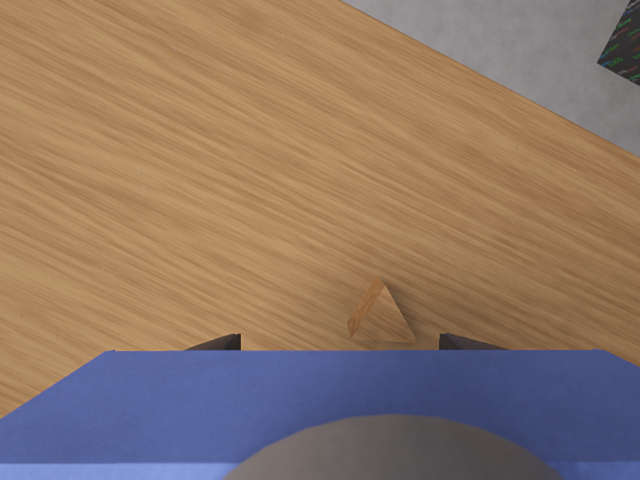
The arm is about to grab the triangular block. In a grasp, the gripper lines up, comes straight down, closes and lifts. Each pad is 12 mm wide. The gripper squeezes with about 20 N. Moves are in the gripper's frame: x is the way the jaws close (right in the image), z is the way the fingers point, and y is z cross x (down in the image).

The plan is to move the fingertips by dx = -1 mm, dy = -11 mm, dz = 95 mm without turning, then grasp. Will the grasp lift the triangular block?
No

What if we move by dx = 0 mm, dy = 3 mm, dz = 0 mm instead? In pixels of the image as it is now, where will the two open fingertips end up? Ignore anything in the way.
[241, 352] and [438, 352]

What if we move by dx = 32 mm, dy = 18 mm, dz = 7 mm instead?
[311, 377] and [498, 376]

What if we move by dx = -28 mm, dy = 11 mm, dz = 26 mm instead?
[200, 346] and [369, 346]

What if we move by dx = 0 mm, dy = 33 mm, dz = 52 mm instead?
[261, 366] and [407, 365]

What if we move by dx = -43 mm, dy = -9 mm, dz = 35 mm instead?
[176, 306] and [339, 306]

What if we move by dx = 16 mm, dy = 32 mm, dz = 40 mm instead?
[285, 372] and [440, 372]
